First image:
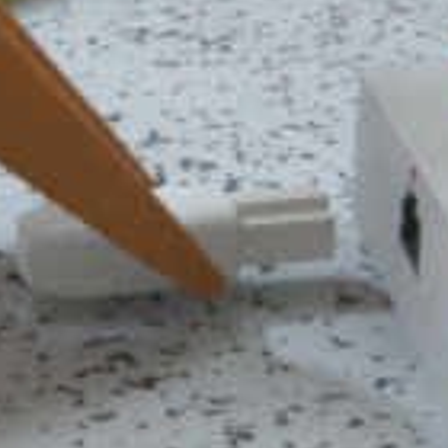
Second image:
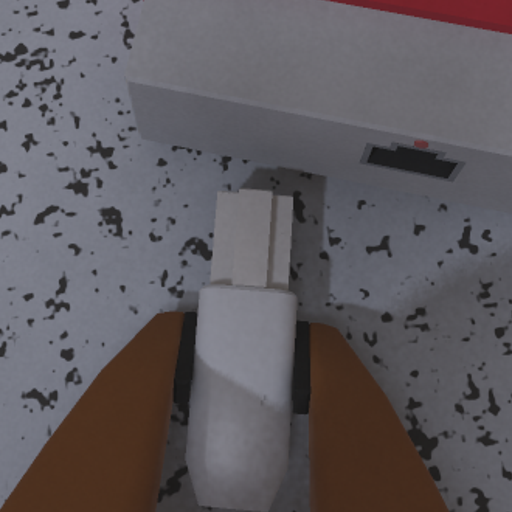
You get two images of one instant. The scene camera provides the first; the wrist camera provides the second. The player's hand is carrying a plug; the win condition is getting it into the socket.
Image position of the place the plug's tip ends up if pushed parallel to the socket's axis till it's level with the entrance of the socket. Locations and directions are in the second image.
[265, 149]

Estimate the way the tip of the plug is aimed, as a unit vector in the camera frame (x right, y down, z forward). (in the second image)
[0.09, -0.95, 0.31]

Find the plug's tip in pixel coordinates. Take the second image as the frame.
[255, 198]

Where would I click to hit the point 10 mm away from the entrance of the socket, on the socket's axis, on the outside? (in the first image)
[340, 233]

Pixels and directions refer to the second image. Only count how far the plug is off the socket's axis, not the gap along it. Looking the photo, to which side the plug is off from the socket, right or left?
Left

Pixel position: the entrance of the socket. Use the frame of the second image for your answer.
[411, 162]

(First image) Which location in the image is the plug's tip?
[324, 224]

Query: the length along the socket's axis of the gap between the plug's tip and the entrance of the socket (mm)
8.3

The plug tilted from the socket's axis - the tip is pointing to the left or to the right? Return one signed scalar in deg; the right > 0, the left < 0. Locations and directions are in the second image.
-8

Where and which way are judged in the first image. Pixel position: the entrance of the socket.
[410, 231]

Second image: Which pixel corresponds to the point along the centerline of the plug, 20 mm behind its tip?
[246, 327]

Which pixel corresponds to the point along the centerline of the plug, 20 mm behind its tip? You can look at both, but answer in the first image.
[194, 235]

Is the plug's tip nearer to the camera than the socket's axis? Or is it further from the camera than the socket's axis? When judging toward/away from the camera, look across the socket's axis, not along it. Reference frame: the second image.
further

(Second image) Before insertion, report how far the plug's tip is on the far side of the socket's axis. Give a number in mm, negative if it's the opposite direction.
6.4

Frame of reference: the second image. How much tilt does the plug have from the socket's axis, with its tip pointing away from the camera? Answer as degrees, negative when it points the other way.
-1

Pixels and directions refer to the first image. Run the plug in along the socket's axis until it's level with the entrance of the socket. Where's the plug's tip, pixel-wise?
[378, 223]

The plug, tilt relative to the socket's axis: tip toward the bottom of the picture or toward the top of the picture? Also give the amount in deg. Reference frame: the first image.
4° up

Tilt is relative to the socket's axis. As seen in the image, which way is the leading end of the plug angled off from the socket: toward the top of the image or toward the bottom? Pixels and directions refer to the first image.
top

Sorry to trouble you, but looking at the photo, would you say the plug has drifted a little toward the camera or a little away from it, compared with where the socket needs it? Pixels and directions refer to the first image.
away

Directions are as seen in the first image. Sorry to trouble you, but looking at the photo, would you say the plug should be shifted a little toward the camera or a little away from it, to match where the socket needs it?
toward
